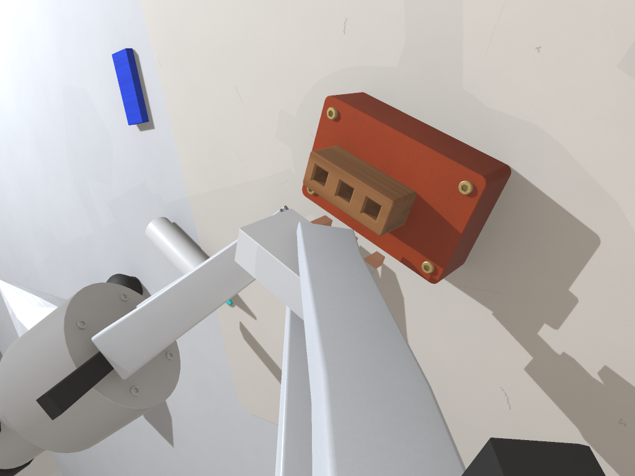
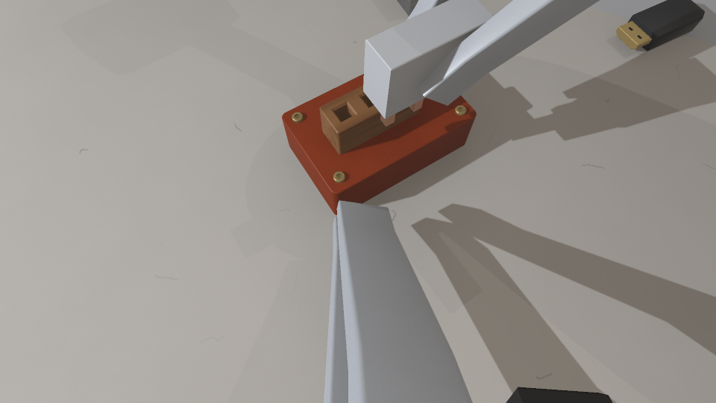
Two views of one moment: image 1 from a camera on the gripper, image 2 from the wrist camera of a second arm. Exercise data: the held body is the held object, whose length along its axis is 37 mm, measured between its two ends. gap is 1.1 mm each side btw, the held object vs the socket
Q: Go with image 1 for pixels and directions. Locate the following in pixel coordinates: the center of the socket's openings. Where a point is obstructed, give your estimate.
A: (344, 192)
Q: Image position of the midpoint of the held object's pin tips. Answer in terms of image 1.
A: (352, 239)
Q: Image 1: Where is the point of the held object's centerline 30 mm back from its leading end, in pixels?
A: (292, 269)
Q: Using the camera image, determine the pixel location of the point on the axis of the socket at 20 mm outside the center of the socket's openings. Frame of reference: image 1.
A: (305, 206)
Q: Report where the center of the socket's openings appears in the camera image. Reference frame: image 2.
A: (371, 97)
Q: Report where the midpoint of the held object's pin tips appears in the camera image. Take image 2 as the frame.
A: (414, 106)
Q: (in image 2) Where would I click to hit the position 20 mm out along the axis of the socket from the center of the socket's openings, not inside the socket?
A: (373, 58)
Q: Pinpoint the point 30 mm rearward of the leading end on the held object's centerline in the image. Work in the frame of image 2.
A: (427, 46)
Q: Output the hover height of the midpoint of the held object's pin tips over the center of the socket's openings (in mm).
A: 1.8 mm
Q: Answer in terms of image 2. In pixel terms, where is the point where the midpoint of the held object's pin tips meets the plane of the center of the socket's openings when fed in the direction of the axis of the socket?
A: (414, 109)
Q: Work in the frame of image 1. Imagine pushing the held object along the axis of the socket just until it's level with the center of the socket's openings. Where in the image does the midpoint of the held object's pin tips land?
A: (355, 237)
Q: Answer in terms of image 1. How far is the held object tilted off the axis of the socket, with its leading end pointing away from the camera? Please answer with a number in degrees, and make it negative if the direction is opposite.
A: -2
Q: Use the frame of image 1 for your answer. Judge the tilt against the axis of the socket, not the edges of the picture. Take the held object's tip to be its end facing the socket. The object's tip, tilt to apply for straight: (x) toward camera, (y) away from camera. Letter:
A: y
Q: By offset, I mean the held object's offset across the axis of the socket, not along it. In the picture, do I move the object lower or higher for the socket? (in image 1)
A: Move it higher in the picture.
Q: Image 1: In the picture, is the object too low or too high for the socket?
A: It's too low in the picture.
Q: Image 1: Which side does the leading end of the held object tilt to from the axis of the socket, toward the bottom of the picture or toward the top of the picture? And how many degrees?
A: up, 1°
